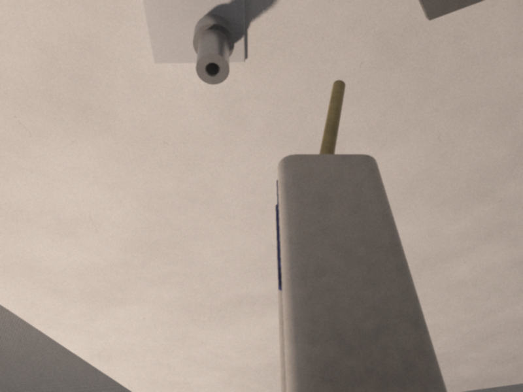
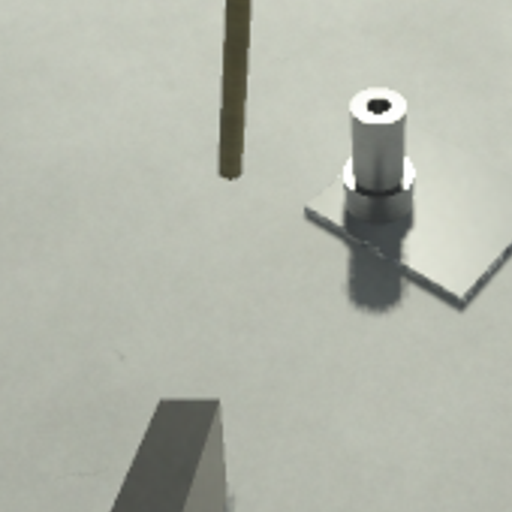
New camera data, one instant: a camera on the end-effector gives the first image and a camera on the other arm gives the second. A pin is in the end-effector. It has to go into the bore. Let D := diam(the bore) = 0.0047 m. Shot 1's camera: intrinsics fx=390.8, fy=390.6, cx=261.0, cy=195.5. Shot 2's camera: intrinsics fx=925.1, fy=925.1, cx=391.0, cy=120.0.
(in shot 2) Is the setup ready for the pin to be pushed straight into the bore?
Not yet. Swing the pin's rear end 8 deg left and 15 deg toward the camera, pivoting on its tip. Move the pin 28 mm right and 30 mm away from the camera. Then guide it straight in.
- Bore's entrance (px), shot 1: x=212, y=69
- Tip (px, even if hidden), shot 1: x=339, y=84
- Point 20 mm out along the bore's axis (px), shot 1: x=211, y=102
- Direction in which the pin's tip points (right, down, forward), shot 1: [0.23, -0.76, 0.62]
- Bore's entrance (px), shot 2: x=378, y=105
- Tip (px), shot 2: x=229, y=175
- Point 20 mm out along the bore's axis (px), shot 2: x=377, y=25
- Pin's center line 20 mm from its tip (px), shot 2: x=235, y=66
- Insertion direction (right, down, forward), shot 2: [0.00, 0.76, 0.65]
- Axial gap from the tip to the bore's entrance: 12 mm
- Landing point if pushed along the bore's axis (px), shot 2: x=237, y=224
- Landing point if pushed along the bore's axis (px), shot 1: x=332, y=66

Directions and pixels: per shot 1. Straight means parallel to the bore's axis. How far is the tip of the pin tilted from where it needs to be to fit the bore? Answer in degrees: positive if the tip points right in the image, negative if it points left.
+17°

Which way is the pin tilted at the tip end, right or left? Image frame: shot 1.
Right
